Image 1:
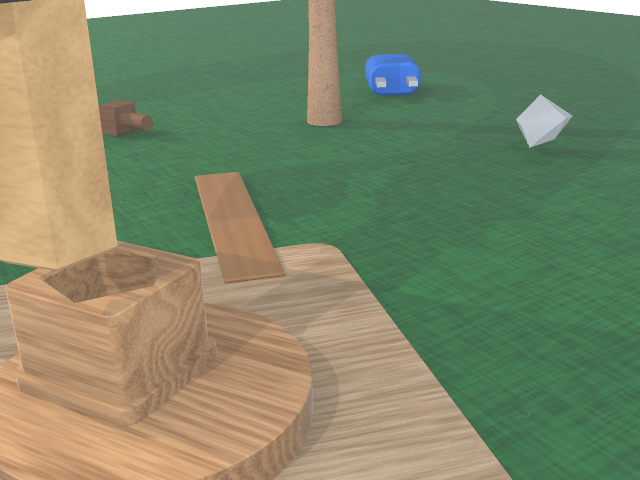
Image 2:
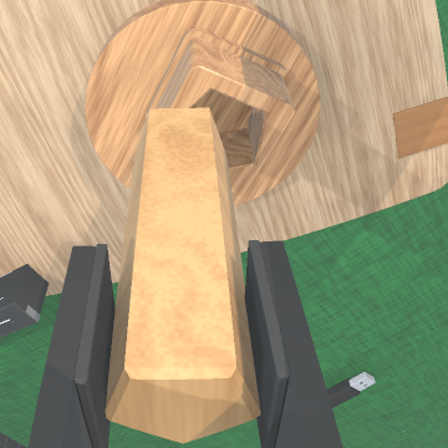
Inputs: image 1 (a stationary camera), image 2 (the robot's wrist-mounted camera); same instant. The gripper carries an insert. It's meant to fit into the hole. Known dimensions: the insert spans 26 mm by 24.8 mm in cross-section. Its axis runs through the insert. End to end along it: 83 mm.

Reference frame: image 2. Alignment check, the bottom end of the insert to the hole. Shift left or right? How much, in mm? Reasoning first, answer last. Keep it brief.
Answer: Tip at (180, 141), hole at (219, 136)
Gap along the axis ≈ 11.5 mm
Pushed straight in, it lands at (180, 121)
Its miss has a component of 38.6 px left
Scale that way ≈ 3.32 px/mm
Offset = 38.6 / 3.32 = 11.6 mm
Final answer: 11.6 mm right
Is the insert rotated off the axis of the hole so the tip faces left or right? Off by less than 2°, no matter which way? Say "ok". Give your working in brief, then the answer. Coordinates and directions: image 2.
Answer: Tip at (180, 141)
50 mm back along its center line: (180, 268)
If it were straight, that would be at (177, 268)
The difference has a component of 3.5 px right
At about 4.98 px/mm, that's 3.5 / 4.98 = 0.7 mm
Its back end leans asin(0.7 / 50) = 1° that way, so its tip points left
Final answer: ok
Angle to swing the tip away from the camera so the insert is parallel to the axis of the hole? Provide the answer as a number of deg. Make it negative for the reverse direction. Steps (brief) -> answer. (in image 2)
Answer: If it were straight, the insert would be seen about 31° from end-on
It's seen about 31° from end-on
Its back end leans 31 - 31 = 0°
Final answer: 0
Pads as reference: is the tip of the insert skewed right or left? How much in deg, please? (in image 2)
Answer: 1° right
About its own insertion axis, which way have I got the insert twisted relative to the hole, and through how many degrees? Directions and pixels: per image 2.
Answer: Counterclockwise, through 26 degrees.
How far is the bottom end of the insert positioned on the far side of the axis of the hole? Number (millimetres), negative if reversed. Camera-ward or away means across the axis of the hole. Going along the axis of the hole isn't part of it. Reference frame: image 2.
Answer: -5.7
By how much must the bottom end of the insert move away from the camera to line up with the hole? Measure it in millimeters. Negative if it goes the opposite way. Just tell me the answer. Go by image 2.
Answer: +5.7
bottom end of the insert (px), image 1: (60, 250)
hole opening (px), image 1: (105, 272)
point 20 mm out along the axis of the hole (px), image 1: (93, 198)
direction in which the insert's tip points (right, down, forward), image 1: [0.02, 0.92, 0.39]
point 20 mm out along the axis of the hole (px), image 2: (223, 173)
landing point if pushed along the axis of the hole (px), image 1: (68, 294)
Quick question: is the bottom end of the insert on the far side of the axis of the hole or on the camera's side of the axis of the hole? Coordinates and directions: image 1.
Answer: camera's side
